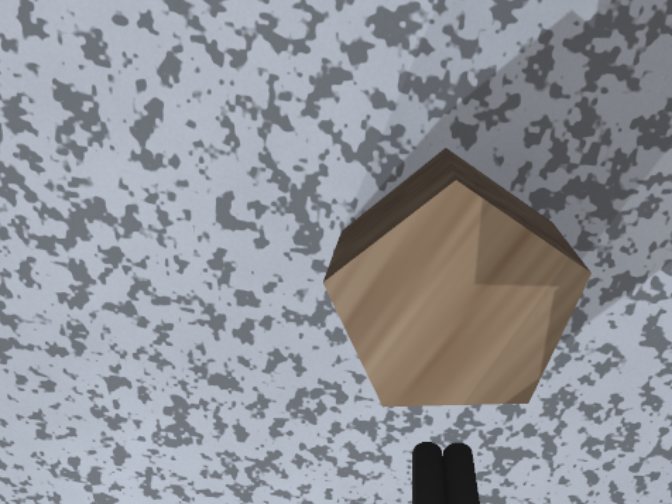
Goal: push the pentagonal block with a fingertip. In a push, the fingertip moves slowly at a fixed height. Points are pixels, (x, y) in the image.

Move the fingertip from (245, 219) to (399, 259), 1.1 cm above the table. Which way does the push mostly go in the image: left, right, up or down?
right

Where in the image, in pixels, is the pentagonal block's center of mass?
(450, 284)

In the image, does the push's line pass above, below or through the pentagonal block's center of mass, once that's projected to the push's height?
Through it

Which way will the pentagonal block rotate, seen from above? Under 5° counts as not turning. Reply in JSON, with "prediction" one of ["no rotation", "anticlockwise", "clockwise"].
{"prediction": "no rotation"}
